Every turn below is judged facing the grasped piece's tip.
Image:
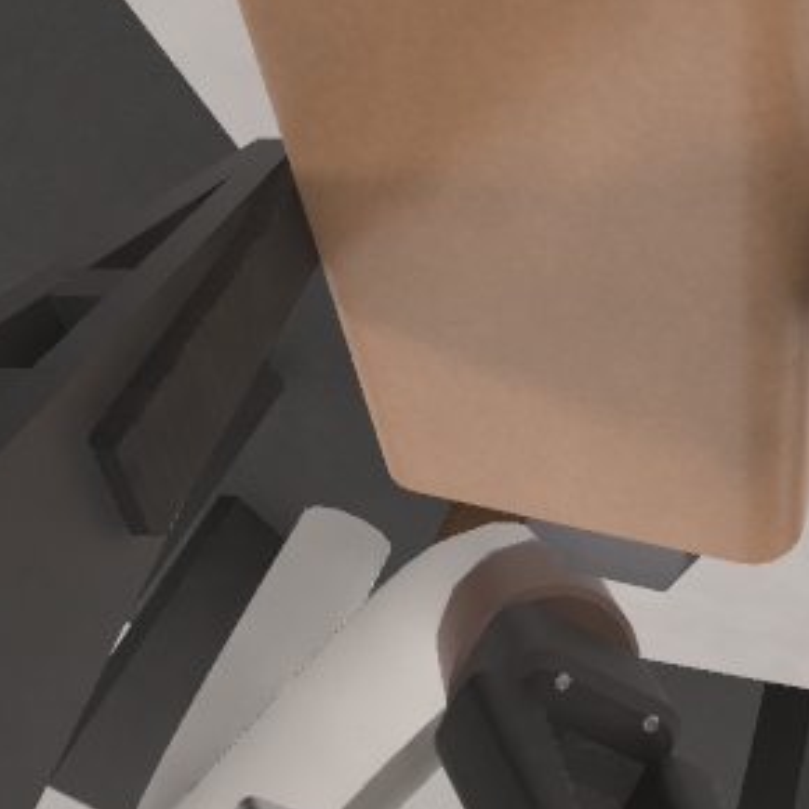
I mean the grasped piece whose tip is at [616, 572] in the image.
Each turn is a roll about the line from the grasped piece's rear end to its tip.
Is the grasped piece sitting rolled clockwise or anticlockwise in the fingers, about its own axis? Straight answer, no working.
anticlockwise
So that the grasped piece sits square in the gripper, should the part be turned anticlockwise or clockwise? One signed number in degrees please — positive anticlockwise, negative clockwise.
-15
